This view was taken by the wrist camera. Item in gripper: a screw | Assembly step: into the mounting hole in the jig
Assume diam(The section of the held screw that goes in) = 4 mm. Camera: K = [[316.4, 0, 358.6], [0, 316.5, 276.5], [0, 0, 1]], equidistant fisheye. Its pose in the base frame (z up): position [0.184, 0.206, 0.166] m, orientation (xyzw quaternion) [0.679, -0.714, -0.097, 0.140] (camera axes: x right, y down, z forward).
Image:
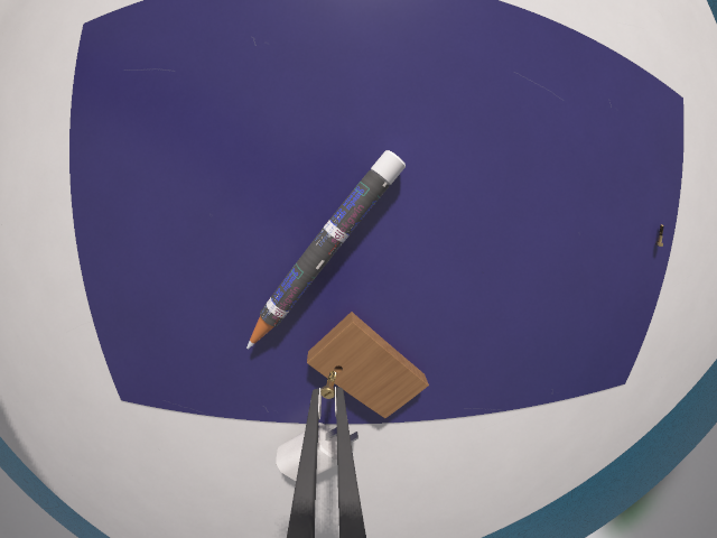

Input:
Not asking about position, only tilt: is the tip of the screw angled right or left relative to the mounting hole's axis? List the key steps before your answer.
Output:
Tip at (333, 373)
10 mm back along its center line: (330, 384)
If it were straight, that would be at (333, 384)
The difference has a component of 3.1 px left
At about 1.85 px/mm, that's 3.1 / 1.85 = 1.7 mm
Its rear end leans asin(1.7 / 10) = 10° that way, so its tip points right
Answer: Right

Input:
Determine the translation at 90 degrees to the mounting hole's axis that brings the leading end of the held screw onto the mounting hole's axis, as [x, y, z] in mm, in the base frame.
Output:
[-2.6, -3.0, 0.0]

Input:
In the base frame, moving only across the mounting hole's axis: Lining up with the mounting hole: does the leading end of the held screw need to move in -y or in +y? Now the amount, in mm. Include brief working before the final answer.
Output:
Move right ≈ 3.2 mm, along [-0.07, -1.00, 0.00]
Move away from the camera ≈ 2.4 mm, along [-1.00, 0.07, 0.00]
y: 3.2 × -1.0 + 2.4 × 0.07 = -3.0 mm
Answer: 3.0 mm -y

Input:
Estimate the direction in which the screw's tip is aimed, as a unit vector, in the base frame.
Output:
[0.03, -0.17, -0.98]

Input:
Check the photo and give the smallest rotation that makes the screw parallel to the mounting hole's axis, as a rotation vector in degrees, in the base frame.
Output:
[10, 2, 0]
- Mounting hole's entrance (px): (338, 369)
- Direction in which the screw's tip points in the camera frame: [0.10, -0.36, 0.93]
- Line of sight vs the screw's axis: 40°
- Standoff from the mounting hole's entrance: 7.4 mm
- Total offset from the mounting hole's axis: 4.0 mm
